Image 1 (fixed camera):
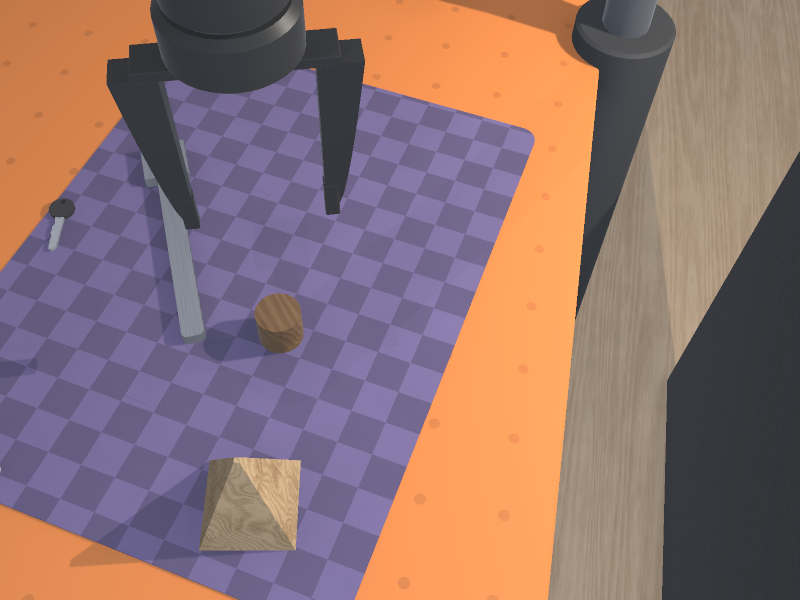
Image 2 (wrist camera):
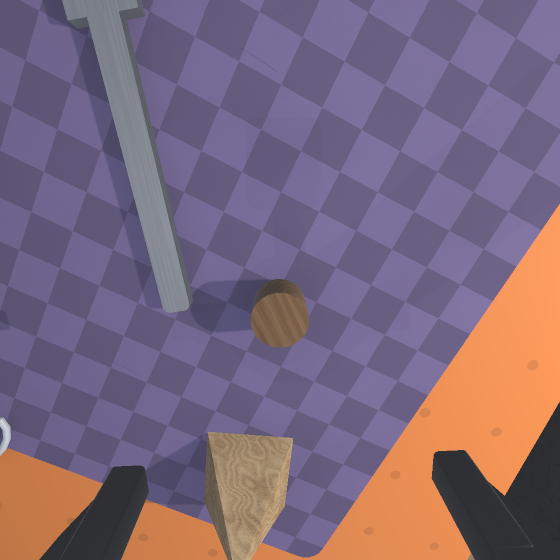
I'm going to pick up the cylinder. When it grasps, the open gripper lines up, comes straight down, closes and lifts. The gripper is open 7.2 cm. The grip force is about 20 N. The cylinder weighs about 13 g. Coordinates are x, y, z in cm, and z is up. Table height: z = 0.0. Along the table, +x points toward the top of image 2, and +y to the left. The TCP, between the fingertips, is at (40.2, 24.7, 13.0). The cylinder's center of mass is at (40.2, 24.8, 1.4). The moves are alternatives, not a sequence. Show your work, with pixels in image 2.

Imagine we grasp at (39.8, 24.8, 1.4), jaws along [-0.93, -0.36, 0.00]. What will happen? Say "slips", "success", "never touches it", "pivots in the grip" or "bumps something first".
Open fingertips: (255, 262) and (301, 371)
Their height above the table: 1.4 cm
Way in: clear.
The fingers overlap it by 1.4 cm from their tips.
Width at the pads: 3.0 cm
Once gripped, the pads press on it head-on.
Weight: about 13 g
Center of mass: (279, 311), 0.2 cm horizontally from the middle of where it's gripped
The pads can hold that.
Answer: success

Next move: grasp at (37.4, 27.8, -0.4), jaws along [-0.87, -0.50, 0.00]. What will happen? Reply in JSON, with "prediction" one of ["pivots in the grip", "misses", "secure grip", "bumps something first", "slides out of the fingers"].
Open fingertips: (201, 298) and (261, 387)
Their height above the table: -0.4 cm
Way in: a finger hits the wrench at (184, 297).
Answer: {"prediction": "bumps something first"}
